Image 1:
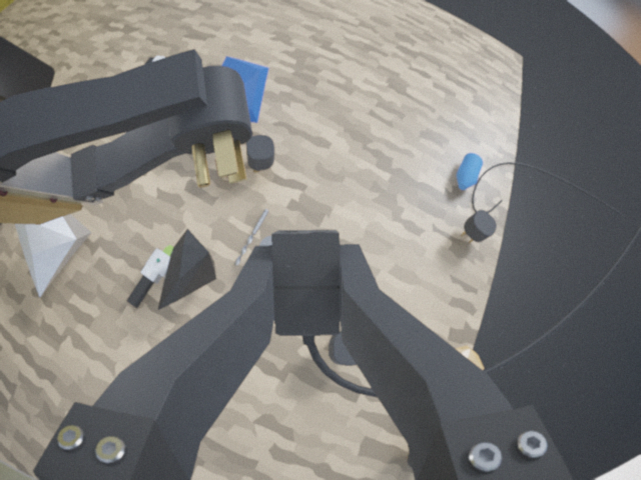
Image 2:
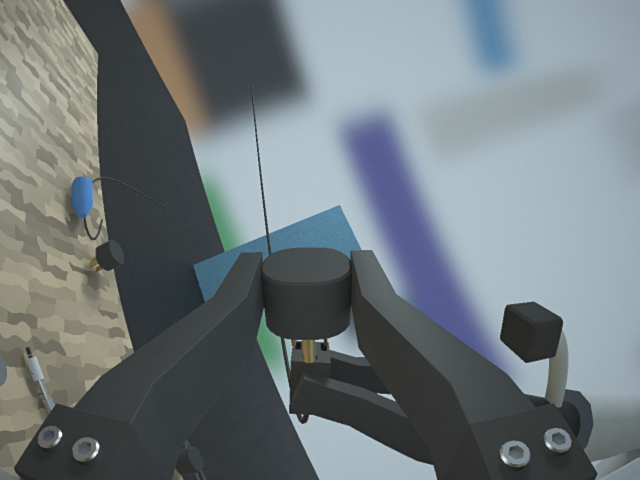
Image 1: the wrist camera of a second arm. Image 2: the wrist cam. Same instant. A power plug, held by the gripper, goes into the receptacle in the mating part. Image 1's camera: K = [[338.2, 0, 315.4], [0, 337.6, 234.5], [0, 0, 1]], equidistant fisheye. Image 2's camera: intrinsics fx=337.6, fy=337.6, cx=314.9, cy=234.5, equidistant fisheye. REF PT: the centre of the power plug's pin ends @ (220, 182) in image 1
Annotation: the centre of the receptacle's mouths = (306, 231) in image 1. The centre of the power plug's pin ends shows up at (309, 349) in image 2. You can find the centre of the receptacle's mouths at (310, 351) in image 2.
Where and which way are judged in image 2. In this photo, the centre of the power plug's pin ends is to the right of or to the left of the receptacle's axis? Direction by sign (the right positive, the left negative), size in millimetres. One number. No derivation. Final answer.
-0.6
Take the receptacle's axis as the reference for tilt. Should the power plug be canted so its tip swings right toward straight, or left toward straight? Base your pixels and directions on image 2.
Left
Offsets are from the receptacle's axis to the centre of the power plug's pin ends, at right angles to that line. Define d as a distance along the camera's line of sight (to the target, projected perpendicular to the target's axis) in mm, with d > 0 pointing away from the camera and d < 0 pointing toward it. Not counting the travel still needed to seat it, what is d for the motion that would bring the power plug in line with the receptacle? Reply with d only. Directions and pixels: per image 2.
29.7
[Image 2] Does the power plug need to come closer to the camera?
No.
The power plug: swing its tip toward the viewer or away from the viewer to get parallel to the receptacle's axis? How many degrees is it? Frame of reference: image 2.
11.3° toward
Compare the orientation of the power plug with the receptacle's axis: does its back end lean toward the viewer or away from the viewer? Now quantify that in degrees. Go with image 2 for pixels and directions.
11.3° toward
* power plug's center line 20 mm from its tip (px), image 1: (211, 129)
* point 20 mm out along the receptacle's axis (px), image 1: (305, 171)
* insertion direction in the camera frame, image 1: [0.01, 1.00, 0.07]
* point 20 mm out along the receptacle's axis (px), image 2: (313, 314)
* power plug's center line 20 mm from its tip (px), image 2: (307, 307)
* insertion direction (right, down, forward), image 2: [-0.06, 0.98, 0.17]
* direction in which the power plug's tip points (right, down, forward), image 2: [0.02, 0.93, 0.36]
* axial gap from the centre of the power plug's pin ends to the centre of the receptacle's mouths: 17.4 mm
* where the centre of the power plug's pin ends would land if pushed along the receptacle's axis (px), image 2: (307, 385)
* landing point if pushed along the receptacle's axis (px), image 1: (220, 232)
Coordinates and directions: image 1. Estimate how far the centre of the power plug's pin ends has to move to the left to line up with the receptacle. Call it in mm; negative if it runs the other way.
-29.1
